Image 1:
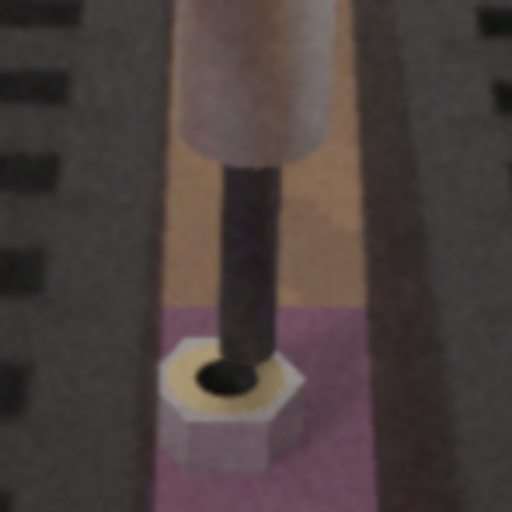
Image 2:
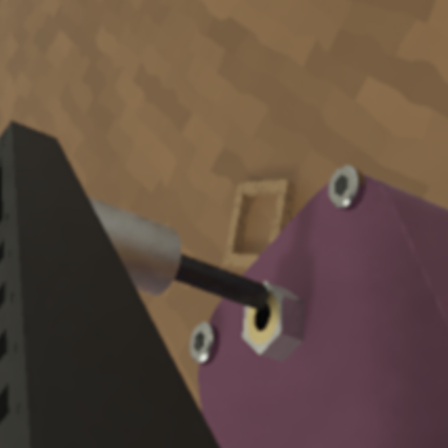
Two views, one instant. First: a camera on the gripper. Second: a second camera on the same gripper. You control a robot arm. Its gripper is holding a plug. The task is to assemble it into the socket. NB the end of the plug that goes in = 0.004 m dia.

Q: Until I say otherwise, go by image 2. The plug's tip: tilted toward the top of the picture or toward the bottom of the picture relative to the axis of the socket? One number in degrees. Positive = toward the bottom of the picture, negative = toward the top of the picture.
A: 0
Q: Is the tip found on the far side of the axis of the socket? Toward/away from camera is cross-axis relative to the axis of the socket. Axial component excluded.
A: yes
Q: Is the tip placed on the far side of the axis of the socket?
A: yes
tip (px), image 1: (246, 355)
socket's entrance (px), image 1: (226, 378)
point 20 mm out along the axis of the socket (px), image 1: (233, 120)
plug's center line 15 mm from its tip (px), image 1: (252, 166)
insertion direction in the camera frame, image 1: [-0.02, 0.91, 0.42]
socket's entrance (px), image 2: (262, 316)
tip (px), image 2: (263, 298)
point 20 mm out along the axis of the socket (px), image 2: (149, 276)
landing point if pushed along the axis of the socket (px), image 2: (264, 298)
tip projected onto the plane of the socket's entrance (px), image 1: (246, 357)
